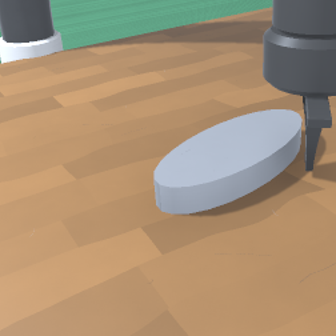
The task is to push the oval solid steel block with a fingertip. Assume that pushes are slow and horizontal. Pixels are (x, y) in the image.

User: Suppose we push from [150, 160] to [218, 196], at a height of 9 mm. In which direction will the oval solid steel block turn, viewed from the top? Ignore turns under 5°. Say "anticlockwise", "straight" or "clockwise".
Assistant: anticlockwise
